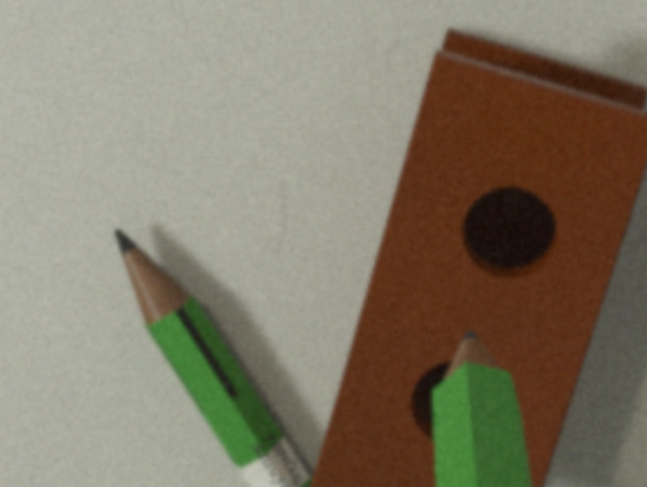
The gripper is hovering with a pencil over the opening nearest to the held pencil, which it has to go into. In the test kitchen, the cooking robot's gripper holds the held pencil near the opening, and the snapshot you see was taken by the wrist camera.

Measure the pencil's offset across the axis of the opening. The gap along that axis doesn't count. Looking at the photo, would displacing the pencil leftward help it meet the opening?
No
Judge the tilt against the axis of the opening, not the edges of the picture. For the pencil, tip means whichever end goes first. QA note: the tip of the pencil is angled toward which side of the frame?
Left
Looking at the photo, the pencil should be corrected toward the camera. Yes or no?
Yes
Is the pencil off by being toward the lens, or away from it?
Away from the lens, 3 mm.
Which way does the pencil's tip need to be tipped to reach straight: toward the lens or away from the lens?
Away from the lens, by 7°.
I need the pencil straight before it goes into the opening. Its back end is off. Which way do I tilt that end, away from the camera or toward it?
Toward the camera.
